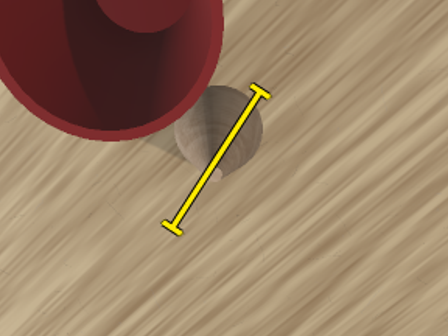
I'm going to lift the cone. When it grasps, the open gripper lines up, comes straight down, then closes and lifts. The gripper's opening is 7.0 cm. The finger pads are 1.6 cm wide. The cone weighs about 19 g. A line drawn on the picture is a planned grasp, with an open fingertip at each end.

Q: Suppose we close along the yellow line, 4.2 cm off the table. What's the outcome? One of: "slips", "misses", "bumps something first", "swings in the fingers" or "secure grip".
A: secure grip
